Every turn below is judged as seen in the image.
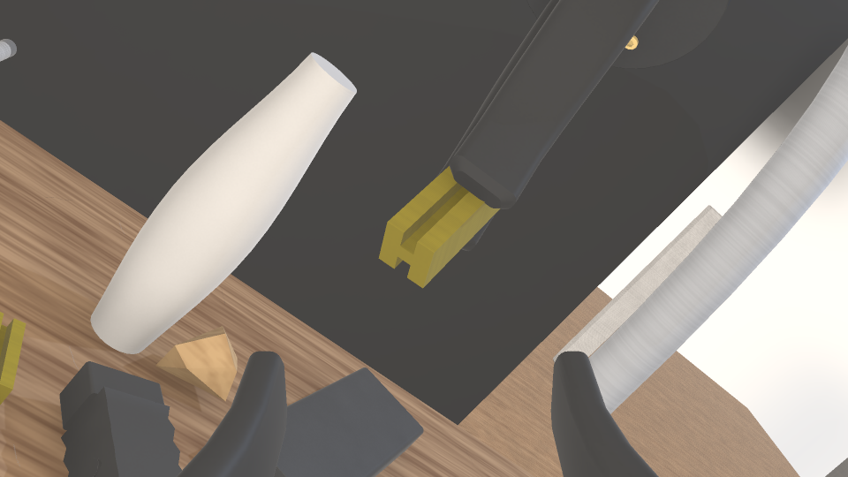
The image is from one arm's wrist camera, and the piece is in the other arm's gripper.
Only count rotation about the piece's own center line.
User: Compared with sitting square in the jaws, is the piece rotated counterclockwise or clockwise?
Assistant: Counterclockwise
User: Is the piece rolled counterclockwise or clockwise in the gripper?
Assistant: Counterclockwise
